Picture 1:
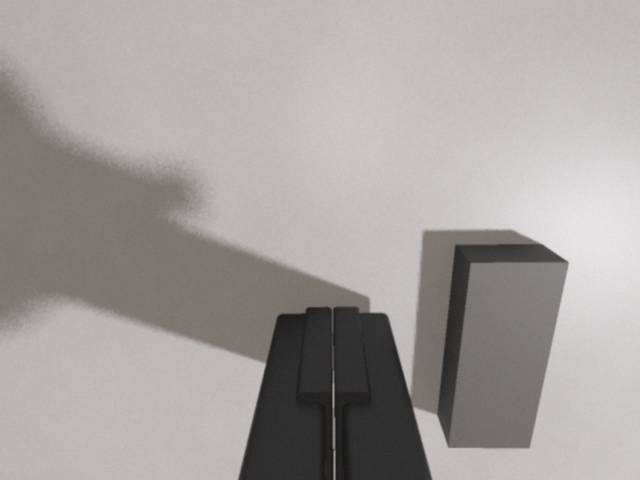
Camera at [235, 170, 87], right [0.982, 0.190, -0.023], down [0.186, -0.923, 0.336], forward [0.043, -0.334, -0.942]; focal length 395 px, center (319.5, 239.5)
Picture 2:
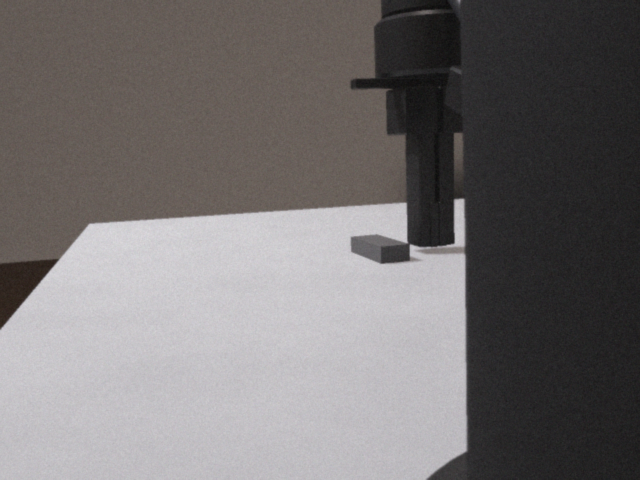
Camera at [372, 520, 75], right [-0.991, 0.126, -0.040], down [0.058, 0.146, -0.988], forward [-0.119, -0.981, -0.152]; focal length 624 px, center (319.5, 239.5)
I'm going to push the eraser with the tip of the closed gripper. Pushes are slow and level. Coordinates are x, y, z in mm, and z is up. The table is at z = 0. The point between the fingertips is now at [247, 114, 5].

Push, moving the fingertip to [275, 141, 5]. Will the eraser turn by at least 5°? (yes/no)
yes

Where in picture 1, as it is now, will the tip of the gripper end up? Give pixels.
[481, 270]

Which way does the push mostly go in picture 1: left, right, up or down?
right

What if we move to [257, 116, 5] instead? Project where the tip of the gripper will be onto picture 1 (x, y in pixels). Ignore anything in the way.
[374, 350]

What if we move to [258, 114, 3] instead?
[375, 352]

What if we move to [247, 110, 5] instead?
[329, 362]
